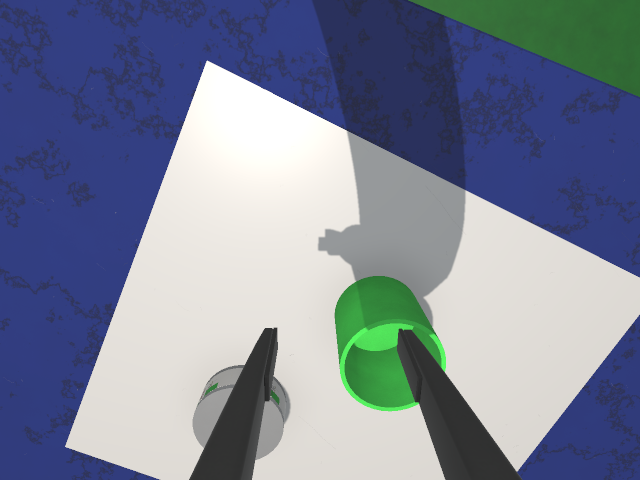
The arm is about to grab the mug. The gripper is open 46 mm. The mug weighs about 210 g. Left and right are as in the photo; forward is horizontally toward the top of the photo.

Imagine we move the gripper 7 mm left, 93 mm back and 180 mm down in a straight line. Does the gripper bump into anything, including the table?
Yes.
